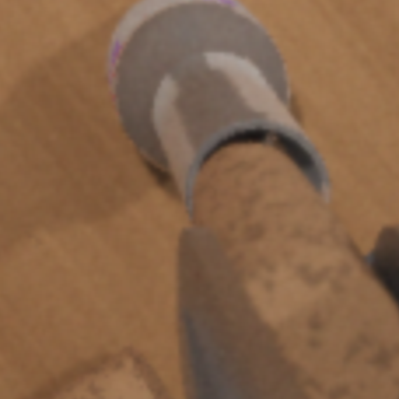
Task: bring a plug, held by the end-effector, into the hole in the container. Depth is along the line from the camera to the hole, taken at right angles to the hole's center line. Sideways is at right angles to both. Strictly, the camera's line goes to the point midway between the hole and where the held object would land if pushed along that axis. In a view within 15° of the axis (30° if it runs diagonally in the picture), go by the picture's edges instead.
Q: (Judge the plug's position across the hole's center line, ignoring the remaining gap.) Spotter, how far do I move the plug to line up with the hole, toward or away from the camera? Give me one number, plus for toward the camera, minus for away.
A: -5.7 mm

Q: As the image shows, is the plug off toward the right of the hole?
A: No

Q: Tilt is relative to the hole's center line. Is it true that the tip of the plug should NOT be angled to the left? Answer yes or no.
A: no
